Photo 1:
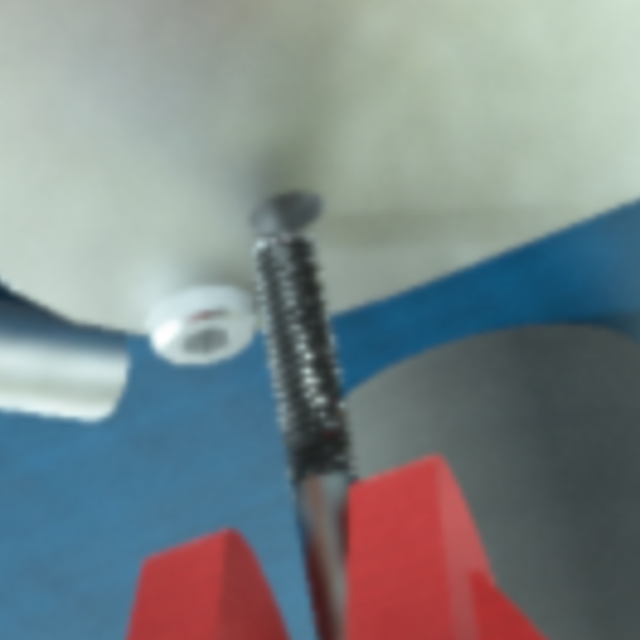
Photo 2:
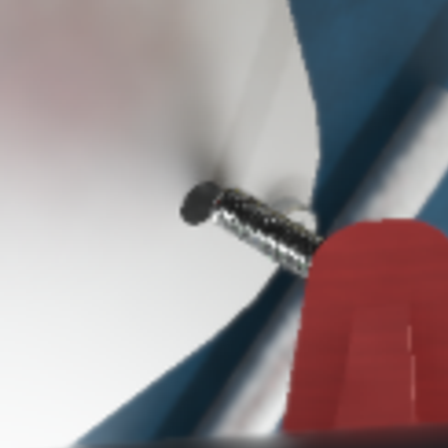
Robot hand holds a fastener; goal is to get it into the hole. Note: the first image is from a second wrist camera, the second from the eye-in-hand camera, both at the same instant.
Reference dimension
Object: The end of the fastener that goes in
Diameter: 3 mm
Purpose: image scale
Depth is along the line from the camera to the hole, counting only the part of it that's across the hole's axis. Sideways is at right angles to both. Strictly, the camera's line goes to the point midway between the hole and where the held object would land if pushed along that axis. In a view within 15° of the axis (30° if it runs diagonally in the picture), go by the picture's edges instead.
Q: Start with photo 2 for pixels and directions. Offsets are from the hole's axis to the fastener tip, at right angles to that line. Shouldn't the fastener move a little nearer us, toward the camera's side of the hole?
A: Yes
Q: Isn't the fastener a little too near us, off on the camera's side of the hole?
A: No
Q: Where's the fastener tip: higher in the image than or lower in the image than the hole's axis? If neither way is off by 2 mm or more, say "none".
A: none
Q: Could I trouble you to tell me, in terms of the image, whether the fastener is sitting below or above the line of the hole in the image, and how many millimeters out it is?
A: Above, 1.0 mm
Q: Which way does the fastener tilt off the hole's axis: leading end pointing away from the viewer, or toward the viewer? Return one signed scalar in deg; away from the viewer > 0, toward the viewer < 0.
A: -10
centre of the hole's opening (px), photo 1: (288, 212)
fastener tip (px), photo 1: (282, 244)
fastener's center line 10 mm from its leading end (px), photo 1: (323, 473)
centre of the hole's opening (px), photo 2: (200, 203)
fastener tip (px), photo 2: (225, 204)
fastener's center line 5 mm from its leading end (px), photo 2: (280, 238)
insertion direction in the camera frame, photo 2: [-0.65, -0.41, 0.63]
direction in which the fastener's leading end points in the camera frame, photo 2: [-0.78, -0.40, 0.47]
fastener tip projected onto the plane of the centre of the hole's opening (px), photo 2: (221, 201)
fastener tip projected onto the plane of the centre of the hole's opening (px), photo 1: (280, 235)
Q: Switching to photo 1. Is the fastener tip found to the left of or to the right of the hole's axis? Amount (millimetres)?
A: 0.5 mm left
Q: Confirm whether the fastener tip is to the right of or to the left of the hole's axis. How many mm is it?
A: 0.5 mm left
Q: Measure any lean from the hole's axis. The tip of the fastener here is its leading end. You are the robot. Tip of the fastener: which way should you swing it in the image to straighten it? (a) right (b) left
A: b
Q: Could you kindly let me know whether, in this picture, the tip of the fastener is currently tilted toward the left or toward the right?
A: The tip is tilted toward the right.
